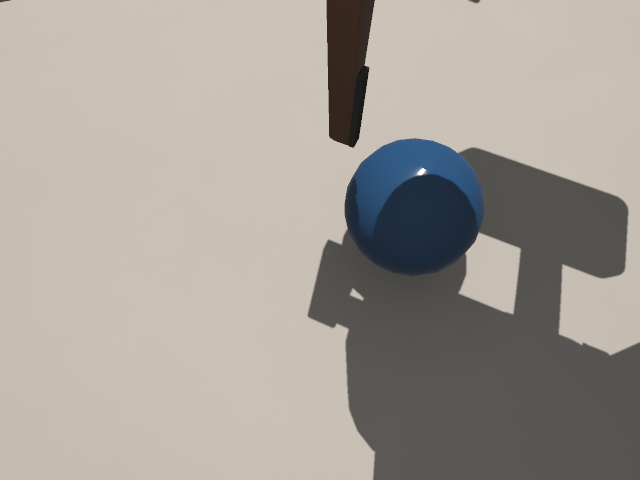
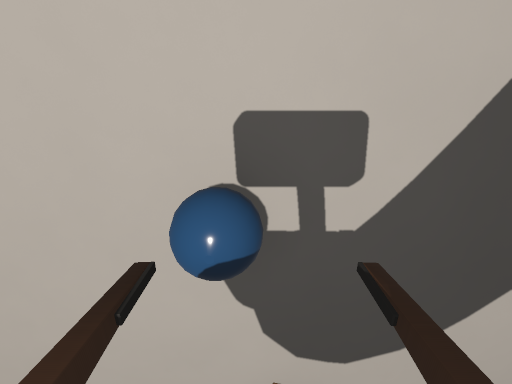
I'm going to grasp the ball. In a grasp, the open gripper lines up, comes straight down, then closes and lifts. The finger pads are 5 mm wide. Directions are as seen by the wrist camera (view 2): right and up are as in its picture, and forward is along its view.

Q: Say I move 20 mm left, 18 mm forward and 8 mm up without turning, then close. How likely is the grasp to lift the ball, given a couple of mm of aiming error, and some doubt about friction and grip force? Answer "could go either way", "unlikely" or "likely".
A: likely

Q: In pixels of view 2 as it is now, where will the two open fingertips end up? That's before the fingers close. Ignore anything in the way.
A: (133, 238) and (304, 239)

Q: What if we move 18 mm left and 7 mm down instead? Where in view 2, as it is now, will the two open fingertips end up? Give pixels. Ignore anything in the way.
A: (115, 281) and (316, 281)

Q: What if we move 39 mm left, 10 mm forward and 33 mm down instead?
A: (84, 327) and (267, 327)

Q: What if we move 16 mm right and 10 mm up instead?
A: (192, 244) and (393, 244)

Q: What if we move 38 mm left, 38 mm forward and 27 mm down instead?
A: (119, 290) and (267, 291)

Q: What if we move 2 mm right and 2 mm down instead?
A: (160, 269) and (361, 269)
